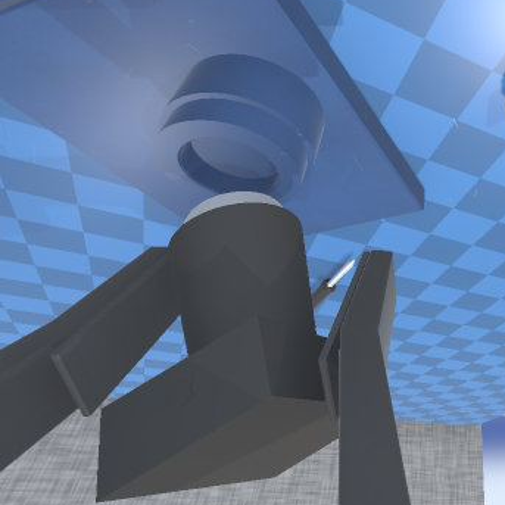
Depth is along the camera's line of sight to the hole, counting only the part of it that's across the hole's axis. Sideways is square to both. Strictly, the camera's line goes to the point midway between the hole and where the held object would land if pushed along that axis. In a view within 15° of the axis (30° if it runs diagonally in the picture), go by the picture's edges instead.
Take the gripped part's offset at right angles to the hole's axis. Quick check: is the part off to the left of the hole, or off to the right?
It's off to the right.
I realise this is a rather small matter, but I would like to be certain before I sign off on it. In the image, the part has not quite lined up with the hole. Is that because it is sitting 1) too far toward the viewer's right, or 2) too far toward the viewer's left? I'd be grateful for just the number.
1
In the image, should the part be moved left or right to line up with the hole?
Left
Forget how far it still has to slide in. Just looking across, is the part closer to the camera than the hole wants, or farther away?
farther away
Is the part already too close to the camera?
No
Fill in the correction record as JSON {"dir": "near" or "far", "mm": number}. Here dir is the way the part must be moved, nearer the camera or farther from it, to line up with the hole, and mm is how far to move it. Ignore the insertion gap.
{"dir": "near", "mm": 5.8}
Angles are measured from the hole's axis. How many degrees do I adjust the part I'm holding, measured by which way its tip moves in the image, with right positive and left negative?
21°
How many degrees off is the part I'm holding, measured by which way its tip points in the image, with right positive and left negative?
-21°
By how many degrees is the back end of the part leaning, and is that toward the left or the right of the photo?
21°, toward the right.
